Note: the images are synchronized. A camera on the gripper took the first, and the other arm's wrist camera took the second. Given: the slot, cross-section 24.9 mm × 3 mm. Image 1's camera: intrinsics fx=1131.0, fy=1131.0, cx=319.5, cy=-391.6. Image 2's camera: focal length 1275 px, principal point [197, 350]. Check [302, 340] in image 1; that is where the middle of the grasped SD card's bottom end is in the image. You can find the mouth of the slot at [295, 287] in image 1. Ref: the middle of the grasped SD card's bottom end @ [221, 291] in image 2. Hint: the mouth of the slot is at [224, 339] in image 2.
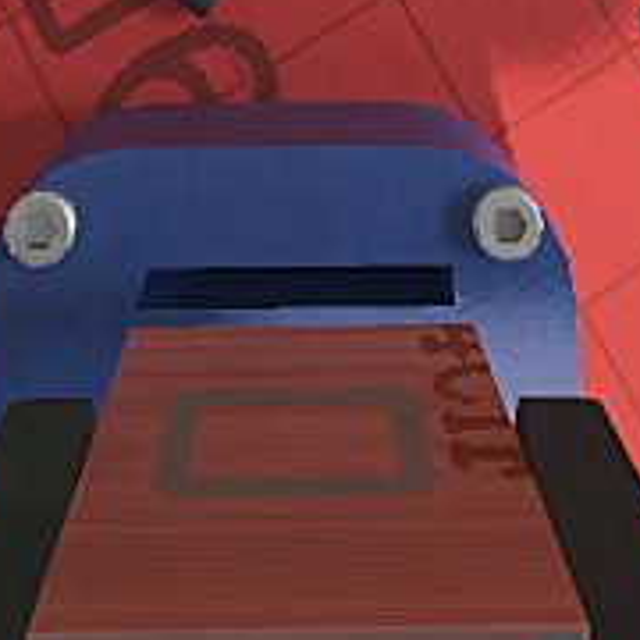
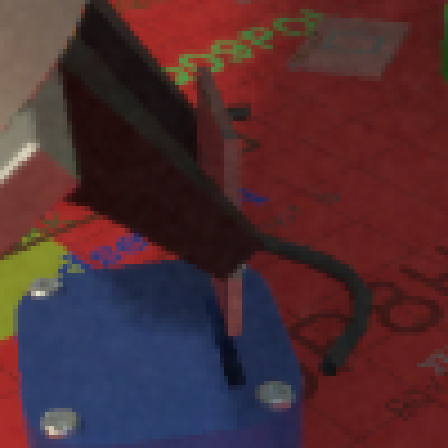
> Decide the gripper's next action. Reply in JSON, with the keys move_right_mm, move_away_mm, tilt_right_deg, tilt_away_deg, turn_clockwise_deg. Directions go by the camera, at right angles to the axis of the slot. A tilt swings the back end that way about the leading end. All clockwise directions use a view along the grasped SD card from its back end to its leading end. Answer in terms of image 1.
{"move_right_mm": -0.4, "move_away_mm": -0.2, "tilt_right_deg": 0, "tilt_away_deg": 0, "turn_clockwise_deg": 0}
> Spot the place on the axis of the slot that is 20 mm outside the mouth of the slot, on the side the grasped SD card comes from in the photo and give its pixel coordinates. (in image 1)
[298, 411]
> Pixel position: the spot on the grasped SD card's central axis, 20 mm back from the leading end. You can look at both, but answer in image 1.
[306, 500]
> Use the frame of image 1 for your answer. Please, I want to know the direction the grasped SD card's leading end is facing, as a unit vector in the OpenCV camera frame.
[-0.02, 0.21, 0.98]
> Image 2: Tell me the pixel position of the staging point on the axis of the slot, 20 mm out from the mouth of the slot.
[220, 232]
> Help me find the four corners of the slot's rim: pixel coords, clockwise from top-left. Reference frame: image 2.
[202, 298], [219, 295], [247, 385], [228, 387]
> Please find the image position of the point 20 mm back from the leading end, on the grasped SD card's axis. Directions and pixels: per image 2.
[218, 177]
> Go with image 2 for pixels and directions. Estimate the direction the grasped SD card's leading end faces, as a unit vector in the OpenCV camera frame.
[0.04, 0.81, 0.59]
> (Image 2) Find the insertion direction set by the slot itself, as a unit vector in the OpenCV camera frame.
[0.04, 0.80, 0.59]
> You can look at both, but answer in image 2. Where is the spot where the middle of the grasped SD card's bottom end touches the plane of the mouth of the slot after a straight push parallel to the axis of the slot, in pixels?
[223, 341]
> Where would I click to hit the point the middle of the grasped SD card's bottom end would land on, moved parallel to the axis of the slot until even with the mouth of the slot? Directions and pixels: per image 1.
[300, 289]
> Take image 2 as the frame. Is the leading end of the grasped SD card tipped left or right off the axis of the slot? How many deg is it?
0°
